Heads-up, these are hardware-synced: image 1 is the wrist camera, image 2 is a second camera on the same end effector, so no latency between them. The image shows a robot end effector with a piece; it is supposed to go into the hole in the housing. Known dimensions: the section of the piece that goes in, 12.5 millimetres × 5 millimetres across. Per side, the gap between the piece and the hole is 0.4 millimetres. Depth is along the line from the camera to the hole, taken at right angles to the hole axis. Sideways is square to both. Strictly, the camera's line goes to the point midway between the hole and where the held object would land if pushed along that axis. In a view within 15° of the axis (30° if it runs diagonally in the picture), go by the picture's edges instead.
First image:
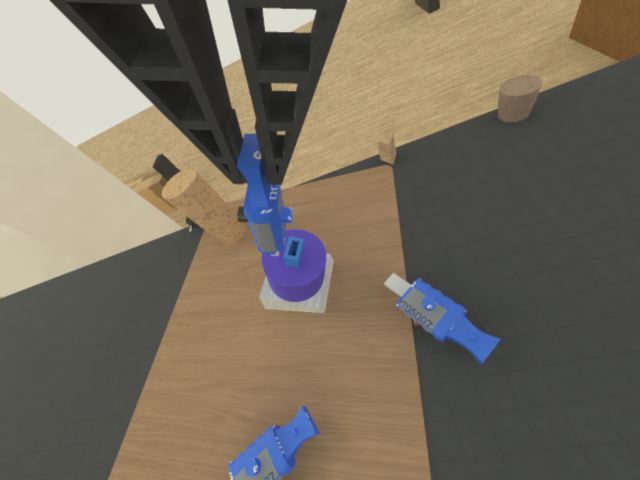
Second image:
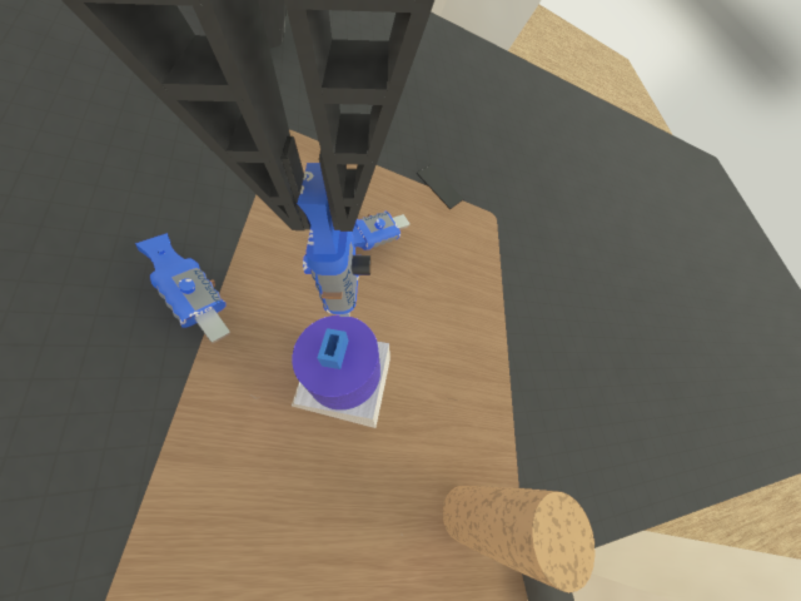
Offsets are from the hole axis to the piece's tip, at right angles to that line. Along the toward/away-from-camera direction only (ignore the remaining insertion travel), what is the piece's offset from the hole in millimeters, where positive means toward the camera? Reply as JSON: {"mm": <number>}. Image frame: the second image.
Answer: {"mm": -8}

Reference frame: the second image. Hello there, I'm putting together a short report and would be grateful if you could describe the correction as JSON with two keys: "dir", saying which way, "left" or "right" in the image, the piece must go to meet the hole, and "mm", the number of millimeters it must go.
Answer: {"dir": "left", "mm": 14}

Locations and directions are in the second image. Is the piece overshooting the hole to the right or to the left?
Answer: right

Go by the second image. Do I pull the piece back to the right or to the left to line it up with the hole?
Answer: left

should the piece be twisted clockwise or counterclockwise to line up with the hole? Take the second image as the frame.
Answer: clockwise
